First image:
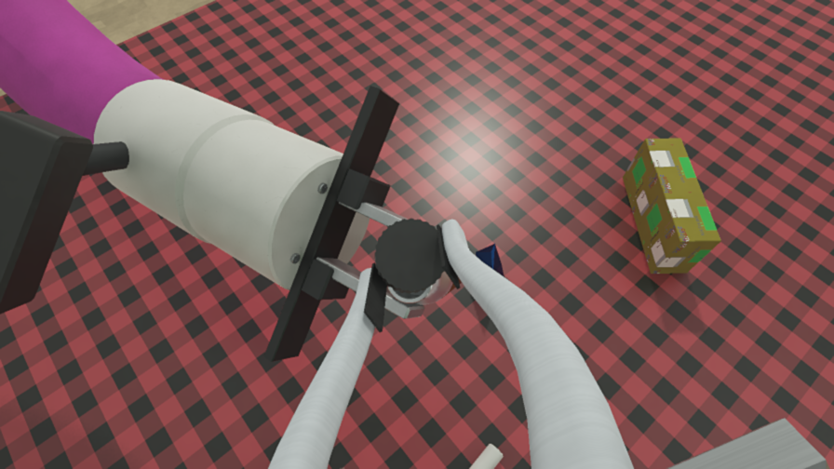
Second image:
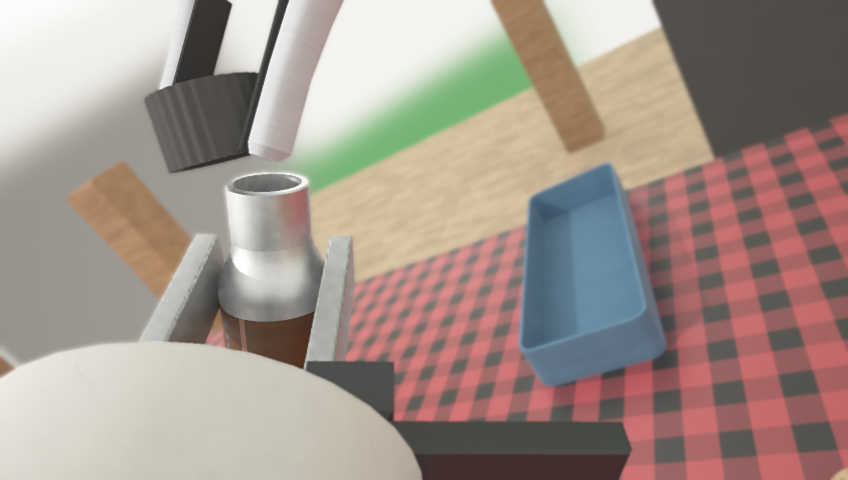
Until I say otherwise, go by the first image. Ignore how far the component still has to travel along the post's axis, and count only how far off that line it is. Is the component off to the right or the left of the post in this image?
The right
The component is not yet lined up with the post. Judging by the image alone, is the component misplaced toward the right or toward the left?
Toward the right
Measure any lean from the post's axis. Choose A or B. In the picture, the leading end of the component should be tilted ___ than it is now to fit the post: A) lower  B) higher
B
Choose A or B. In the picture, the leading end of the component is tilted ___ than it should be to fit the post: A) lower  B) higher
A
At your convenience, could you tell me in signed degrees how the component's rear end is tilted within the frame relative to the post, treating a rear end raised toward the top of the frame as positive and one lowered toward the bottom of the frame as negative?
+10°
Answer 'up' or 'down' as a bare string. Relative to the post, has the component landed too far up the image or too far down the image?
up
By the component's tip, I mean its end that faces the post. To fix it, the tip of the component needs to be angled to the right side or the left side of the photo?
It needs to be angled to the right side.
